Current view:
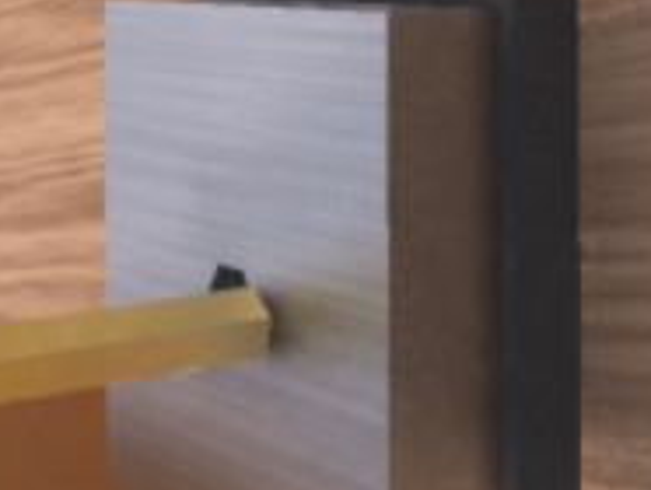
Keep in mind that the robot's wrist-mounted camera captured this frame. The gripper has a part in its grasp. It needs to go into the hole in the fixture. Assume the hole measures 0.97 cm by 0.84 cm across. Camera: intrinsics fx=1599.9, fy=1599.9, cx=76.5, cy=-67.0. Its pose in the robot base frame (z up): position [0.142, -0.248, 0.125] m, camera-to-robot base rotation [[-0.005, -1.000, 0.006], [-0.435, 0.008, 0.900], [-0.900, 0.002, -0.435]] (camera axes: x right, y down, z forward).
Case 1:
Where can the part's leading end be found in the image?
[251, 323]
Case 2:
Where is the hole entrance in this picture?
[231, 303]
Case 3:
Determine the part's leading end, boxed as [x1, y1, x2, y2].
[233, 292, 271, 355]
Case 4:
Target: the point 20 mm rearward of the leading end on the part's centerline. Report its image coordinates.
[103, 347]
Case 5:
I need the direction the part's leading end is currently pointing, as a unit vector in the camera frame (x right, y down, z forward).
[0.85, 0.00, 0.52]
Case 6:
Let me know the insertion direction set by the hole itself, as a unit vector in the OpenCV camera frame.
[0.85, 0.00, 0.52]
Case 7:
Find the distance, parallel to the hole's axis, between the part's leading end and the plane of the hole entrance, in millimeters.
0.8 mm
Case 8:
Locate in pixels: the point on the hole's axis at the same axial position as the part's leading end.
[225, 304]
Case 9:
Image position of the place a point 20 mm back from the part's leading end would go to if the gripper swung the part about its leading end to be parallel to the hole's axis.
[103, 347]
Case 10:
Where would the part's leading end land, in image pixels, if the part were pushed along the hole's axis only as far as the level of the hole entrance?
[257, 322]
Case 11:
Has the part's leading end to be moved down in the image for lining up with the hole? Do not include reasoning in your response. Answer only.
No
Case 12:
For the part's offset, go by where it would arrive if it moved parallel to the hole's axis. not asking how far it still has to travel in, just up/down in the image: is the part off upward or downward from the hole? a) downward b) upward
a
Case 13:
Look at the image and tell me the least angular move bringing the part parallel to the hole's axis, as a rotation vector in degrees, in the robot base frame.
[0, 0, 0]
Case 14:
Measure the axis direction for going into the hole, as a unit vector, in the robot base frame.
[0.00, 0.10, -1.00]
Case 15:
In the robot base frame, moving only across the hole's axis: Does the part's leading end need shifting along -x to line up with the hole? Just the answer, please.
No
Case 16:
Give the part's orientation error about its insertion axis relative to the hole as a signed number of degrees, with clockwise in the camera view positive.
-21°
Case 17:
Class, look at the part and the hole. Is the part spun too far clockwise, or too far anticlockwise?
anticlockwise
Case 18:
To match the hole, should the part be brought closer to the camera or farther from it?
Farther
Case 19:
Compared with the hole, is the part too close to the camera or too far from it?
Too close
